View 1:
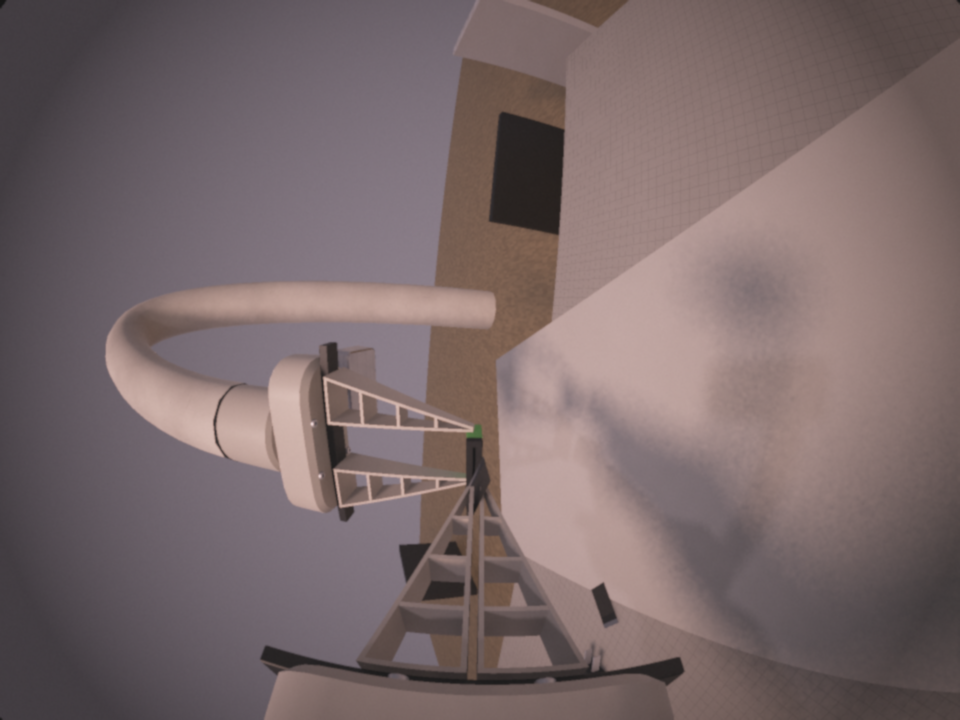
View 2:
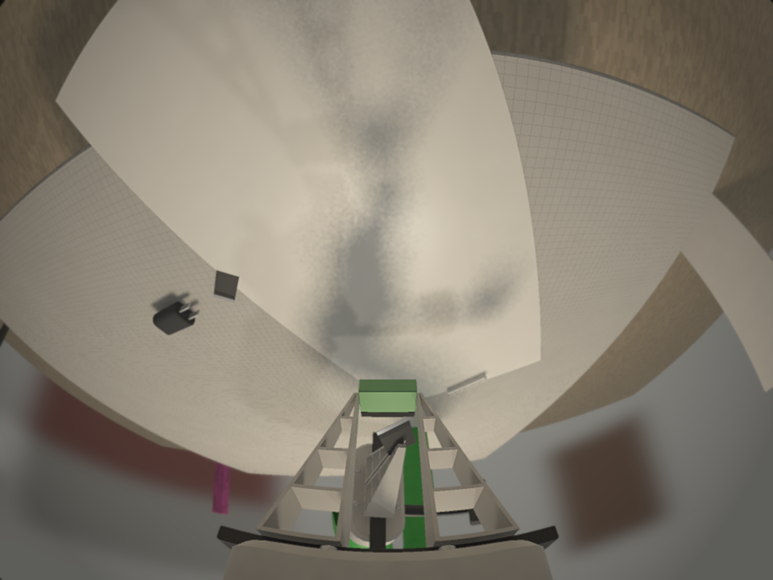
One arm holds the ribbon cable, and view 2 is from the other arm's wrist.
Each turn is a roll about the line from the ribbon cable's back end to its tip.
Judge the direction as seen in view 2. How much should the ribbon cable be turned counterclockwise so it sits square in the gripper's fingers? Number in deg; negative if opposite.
-23.4

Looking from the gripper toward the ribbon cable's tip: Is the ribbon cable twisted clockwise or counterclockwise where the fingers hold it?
clockwise
